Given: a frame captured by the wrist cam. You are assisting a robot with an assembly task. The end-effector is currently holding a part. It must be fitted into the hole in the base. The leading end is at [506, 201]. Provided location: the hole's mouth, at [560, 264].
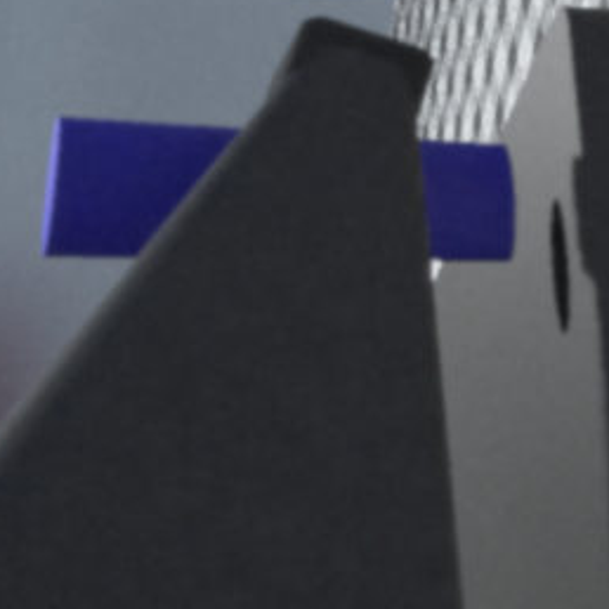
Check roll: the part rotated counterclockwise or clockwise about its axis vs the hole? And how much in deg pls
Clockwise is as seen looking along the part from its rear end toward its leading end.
0.6 deg counterclockwise
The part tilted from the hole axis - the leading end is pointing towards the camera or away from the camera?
Away
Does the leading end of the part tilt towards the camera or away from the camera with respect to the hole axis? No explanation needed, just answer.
Away
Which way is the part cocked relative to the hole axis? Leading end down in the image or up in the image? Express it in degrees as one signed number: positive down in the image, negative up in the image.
3.6
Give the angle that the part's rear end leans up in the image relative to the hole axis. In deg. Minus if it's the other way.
3.6
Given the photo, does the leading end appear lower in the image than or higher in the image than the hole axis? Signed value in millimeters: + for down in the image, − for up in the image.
-4.4
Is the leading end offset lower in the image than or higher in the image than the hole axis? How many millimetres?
4.4 mm higher
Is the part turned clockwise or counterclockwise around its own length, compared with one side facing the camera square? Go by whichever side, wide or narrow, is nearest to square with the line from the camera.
Counterclockwise
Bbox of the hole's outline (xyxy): [550, 197, 570, 334]
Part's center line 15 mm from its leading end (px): [254, 192]
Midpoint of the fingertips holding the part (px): [328, 109]
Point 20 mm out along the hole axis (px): [219, 283]
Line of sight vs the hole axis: 76.3 deg
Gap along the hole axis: 3.7 mm
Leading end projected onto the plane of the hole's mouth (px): [562, 200]
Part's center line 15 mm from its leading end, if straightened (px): [248, 209]
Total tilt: 8.2 deg
